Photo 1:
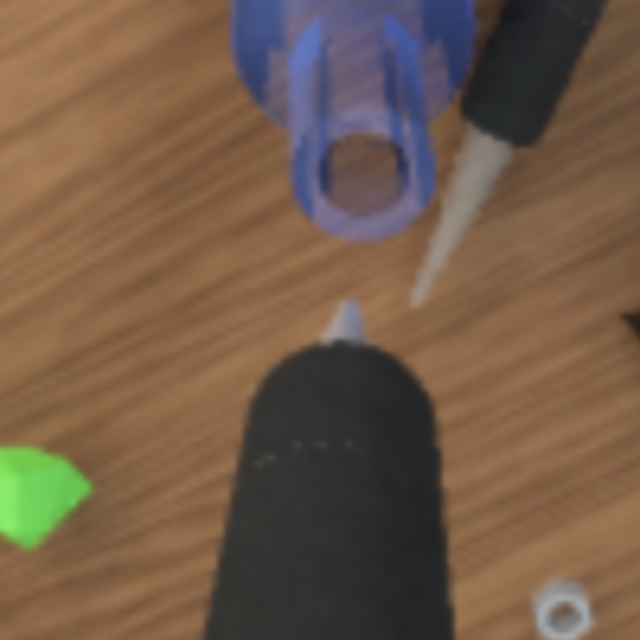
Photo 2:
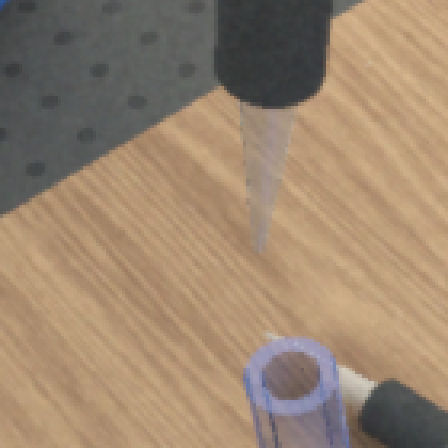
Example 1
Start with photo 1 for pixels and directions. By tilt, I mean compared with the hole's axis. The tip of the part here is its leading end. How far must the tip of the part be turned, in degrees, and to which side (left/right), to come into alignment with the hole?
2 degrees, left

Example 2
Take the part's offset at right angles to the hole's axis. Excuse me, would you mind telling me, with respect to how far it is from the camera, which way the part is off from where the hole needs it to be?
Too far from the camera

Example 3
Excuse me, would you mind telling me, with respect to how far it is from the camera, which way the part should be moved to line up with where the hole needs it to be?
Nearer the camera

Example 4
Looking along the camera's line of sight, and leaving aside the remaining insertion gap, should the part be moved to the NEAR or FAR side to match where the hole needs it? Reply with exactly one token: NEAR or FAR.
NEAR

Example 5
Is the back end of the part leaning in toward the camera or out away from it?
toward

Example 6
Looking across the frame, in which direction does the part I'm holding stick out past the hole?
To the left.

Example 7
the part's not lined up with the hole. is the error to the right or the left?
to the left

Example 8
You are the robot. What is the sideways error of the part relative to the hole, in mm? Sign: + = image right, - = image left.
-2.5 mm
